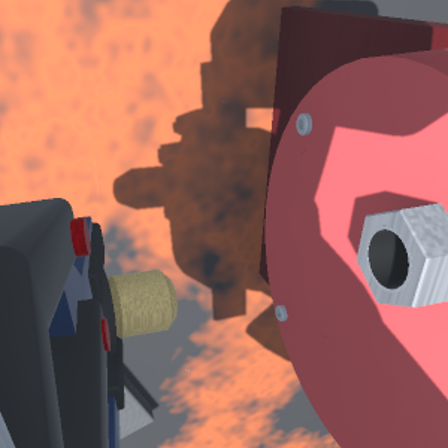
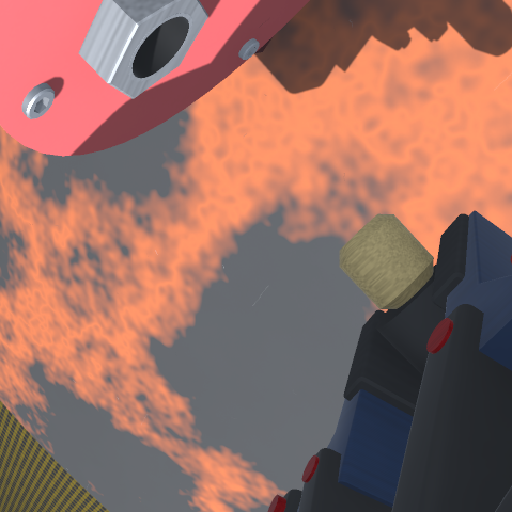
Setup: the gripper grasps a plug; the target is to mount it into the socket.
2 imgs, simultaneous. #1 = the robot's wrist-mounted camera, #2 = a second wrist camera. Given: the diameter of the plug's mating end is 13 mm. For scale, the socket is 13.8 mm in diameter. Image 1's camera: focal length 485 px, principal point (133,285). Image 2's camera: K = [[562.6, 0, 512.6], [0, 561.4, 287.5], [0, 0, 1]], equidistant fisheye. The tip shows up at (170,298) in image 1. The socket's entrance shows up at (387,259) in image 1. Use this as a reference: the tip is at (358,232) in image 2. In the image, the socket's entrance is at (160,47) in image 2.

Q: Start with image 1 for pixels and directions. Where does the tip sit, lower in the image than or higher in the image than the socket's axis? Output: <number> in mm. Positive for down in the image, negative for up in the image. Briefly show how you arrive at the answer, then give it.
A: Tip at (170,298), socket at (387,259)
Gap along the axis ≈ 51.0 mm
Pushed straight in, it lands at (388,259)
Its miss has a component of 0.3 px up in the image
Scale that way ≈ 4.4 px/mm
Offset = 0.3 / 4.4 = 0.1 mm
Final answer: -0.1
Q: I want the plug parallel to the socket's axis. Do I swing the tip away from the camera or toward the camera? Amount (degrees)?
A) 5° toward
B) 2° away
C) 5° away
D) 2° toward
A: A
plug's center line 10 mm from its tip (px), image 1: (124,305)
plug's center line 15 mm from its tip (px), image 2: (417,295)
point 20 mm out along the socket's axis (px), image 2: (231,114)
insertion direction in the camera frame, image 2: [-0.71, -0.65, -0.26]
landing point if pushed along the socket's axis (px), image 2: (159,48)
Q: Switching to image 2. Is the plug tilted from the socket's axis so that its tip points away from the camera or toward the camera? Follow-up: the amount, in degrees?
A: away, 1°
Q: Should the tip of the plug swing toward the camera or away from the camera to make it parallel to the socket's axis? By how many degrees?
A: toward, 1°
